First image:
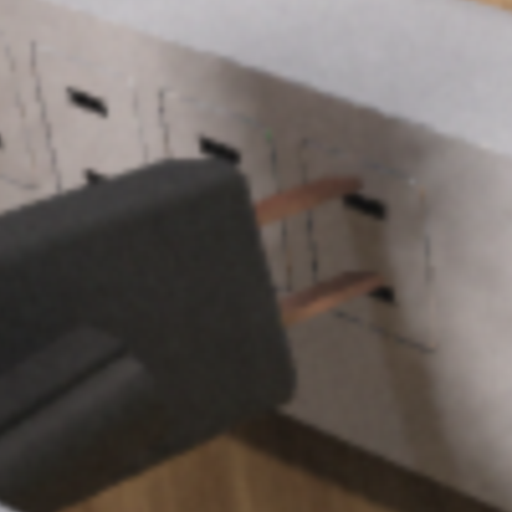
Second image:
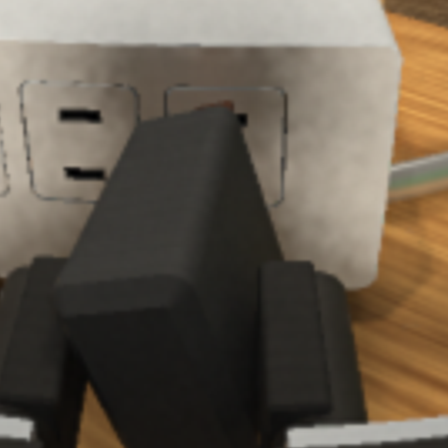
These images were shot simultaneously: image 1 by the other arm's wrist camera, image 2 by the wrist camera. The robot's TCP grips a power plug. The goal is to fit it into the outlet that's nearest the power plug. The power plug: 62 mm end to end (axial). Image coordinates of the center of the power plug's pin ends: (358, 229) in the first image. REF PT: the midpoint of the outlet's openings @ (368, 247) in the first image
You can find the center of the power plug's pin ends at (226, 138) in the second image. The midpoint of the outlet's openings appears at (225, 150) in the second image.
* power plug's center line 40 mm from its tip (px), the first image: (82, 339)
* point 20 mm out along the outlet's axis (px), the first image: (255, 318)
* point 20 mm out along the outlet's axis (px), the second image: (223, 221)
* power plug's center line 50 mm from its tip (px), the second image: (174, 328)
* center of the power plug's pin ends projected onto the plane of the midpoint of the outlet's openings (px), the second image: (226, 133)
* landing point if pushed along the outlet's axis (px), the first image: (366, 224)

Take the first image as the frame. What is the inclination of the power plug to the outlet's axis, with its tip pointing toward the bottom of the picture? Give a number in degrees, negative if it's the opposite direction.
8

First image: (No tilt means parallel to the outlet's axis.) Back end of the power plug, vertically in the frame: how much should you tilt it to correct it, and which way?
8°, down

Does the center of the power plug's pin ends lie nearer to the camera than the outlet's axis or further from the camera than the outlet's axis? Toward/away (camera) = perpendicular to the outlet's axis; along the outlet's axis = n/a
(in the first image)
nearer

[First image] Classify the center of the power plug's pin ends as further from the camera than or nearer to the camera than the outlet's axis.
nearer

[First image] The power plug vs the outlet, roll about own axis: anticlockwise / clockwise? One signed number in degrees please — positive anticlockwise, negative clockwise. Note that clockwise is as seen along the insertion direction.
17

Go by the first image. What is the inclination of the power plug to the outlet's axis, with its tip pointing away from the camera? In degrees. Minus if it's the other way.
-1

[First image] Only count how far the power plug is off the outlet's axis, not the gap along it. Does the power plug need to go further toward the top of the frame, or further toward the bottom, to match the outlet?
Further toward the bottom

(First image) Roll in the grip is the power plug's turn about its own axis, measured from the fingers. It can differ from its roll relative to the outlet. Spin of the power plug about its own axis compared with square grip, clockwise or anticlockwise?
anticlockwise

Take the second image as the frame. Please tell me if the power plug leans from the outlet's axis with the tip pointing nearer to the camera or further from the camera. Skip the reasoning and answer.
further

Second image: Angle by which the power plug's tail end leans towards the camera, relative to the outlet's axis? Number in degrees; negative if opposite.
5

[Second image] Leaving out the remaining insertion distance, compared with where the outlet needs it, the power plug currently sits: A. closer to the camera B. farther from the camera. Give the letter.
A

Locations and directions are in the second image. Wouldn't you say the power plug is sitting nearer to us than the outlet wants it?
Yes
